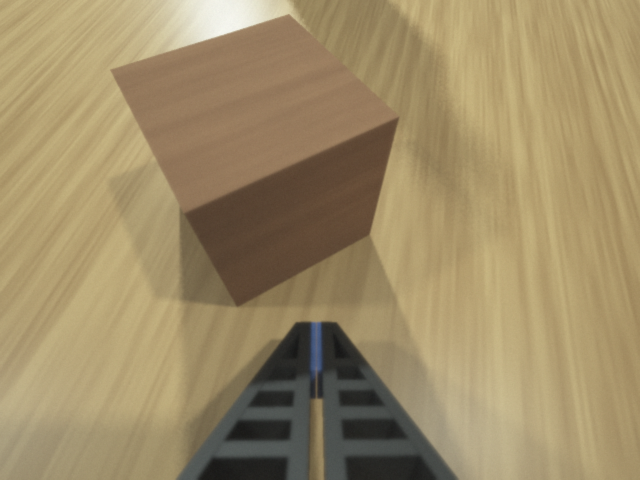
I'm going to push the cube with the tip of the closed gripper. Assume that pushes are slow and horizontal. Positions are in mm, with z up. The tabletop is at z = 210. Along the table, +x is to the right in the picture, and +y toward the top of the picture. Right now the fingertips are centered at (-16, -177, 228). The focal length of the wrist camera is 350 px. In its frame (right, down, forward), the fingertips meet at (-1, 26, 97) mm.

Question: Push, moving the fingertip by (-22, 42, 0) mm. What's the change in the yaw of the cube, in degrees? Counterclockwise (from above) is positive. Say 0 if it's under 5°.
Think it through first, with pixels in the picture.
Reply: The push goes from (316, 334) to (252, 211).
In the picture, it goes mostly up.
The center of mass is at (262, 166). Projected to the push's height, it's at (266, 186).
The push's line passes left of the center of mass.
Pushing up, left of the center of mass, turns it clockwise.
Answer: -19
